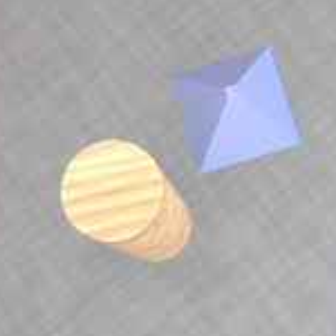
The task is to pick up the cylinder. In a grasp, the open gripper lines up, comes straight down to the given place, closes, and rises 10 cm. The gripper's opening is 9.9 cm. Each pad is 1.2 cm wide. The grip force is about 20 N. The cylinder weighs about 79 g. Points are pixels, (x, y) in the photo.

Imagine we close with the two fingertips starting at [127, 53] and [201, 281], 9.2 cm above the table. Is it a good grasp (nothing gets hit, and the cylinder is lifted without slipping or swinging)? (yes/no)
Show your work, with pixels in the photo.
Way in: clear.
The fingers overlap it by 2.3 cm from their tips.
They only catch its edge, so the first finger pushes it aside.
Answer: no
